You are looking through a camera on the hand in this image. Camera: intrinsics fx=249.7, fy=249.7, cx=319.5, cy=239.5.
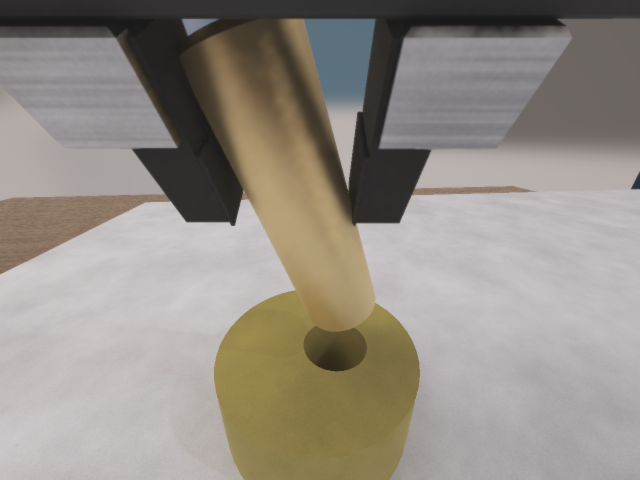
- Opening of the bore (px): [335, 343]
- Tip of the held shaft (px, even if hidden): [341, 303]
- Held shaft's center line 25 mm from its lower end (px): [324, 259]
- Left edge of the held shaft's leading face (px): [314, 307]
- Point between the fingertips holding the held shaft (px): [295, 204]
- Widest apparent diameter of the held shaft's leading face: 59 px
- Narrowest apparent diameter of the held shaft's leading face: 46 px
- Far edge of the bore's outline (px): [336, 321]
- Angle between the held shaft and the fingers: 27°
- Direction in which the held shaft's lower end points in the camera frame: [0.29, 0.78, 0.55]
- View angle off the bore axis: 44°
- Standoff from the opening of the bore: 25.4 mm
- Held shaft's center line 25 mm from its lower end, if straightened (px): [344, 249]
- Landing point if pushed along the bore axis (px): [339, 349]
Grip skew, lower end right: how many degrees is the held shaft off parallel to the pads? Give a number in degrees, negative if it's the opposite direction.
+17
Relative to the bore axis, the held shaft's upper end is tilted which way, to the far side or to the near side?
Near side
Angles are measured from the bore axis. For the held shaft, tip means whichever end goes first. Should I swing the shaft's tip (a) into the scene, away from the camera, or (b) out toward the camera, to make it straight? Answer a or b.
b
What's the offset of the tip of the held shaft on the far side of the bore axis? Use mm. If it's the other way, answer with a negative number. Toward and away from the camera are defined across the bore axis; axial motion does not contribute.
-3.3
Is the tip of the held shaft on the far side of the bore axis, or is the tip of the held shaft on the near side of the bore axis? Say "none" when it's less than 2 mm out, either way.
Near side
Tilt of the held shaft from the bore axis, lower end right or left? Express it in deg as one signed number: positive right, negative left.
+16
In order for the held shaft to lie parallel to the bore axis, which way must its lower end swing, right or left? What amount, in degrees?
16° left
